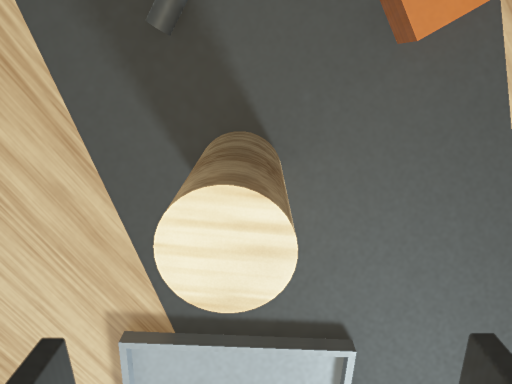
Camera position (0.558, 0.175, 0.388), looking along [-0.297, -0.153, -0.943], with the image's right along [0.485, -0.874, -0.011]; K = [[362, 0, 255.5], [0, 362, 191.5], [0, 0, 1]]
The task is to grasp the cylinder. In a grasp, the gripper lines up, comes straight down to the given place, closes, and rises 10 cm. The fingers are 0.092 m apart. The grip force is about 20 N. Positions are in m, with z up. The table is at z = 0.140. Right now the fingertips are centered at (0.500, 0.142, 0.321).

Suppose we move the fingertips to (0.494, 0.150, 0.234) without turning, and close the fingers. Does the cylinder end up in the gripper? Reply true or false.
true
